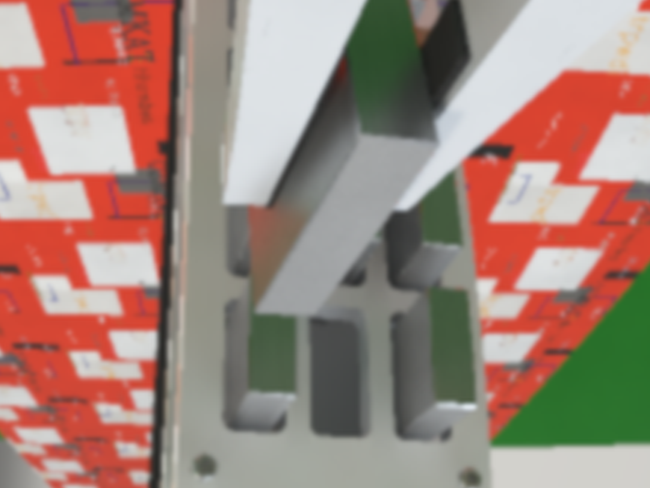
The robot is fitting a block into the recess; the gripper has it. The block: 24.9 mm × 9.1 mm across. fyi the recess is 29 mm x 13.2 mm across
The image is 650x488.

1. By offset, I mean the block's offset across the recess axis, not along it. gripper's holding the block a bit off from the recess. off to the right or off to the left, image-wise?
to the left

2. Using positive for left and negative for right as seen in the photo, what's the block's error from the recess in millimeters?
+25.3 mm

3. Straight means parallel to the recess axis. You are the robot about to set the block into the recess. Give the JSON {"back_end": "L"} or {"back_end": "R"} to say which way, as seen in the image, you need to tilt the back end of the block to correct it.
{"back_end": "L"}

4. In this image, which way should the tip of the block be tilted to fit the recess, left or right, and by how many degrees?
Right, 3 degrees

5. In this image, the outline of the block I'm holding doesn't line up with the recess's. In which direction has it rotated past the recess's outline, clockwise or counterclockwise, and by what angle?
Counterclockwise, 3°.

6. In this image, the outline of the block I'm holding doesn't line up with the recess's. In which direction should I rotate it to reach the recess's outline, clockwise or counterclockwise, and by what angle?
Clockwise, 3°.
